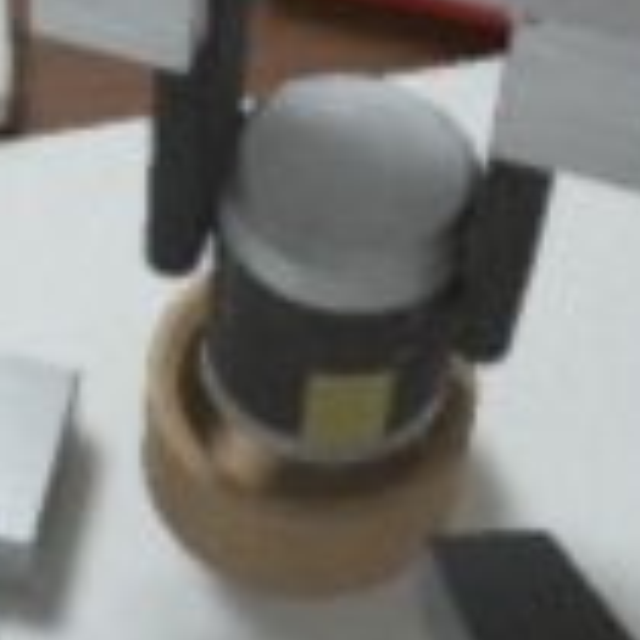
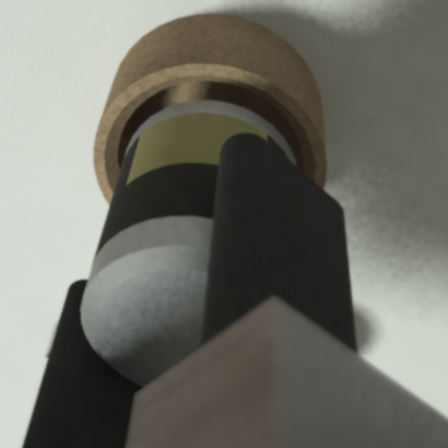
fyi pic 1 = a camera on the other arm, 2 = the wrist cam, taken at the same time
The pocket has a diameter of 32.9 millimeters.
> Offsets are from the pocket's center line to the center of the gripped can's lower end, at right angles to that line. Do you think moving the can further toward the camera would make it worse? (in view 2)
Yes
